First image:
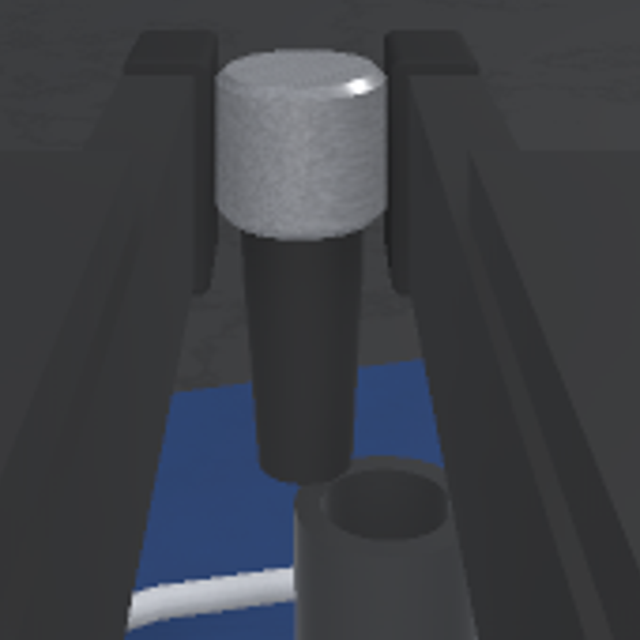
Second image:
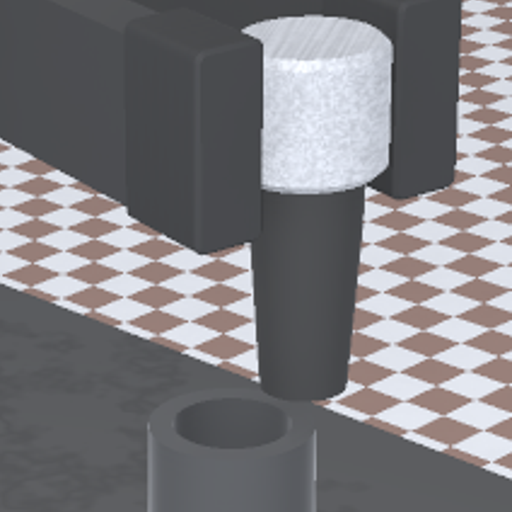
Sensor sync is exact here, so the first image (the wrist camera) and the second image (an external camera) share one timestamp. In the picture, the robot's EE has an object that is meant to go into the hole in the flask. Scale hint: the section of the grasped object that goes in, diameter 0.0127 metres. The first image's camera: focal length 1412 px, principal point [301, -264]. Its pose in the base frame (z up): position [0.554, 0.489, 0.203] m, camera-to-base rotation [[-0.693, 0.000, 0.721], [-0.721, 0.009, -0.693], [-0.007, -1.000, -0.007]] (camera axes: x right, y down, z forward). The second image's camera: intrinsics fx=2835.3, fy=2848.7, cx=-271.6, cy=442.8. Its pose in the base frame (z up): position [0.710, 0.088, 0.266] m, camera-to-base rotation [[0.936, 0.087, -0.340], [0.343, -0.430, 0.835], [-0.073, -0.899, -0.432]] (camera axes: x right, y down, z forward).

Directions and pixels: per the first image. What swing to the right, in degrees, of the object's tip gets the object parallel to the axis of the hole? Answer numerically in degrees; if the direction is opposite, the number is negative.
0
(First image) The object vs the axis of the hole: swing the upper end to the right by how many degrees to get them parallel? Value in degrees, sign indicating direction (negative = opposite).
0
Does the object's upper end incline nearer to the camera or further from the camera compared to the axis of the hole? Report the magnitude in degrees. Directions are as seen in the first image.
0°
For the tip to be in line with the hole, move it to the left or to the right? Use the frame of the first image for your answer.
right
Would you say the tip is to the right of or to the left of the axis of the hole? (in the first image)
left
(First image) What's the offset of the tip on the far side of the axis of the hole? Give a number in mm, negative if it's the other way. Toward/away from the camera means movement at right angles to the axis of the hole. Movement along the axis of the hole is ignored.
2
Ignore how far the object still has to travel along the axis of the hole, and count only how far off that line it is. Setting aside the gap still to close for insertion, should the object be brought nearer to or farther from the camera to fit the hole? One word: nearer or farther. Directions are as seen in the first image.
nearer
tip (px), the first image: [305, 459]
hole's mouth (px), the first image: [386, 503]
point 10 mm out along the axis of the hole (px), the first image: [385, 407]
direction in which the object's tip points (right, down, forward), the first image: [0.01, 1.00, 0.01]
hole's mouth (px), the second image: [231, 423]
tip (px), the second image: [303, 384]
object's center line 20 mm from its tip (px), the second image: [305, 220]
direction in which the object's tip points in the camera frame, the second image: [0.07, 0.90, 0.42]
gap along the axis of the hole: 4 mm
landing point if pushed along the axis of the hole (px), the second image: [302, 411]
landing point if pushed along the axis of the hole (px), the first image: [305, 492]
